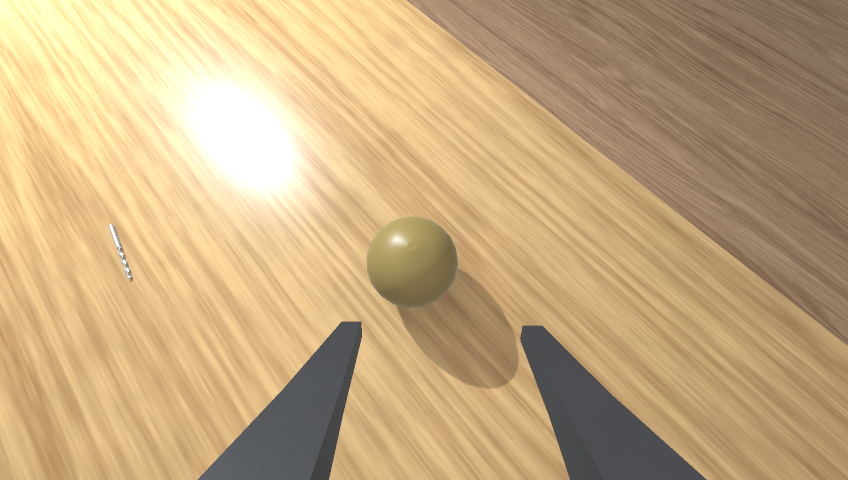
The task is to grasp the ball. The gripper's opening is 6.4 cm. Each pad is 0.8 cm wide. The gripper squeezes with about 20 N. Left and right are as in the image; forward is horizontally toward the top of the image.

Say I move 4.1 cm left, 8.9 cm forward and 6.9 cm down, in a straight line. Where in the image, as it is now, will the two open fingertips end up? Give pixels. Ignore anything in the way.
(328, 206) and (419, 209)

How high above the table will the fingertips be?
7.8 cm

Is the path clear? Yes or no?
Yes

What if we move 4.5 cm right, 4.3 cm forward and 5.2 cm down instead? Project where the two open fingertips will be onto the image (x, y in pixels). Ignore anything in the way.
(454, 262) and (559, 265)

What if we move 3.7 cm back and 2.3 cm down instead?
(364, 422) and (513, 424)

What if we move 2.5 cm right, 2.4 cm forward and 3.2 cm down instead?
(423, 287) and (545, 290)

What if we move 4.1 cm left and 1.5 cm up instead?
(236, 323) and (418, 327)

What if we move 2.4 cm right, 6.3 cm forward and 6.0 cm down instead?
(421, 237) and (519, 239)

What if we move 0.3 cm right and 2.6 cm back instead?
(365, 401) and (538, 404)

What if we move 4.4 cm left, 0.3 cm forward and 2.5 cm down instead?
(277, 327) and (412, 330)
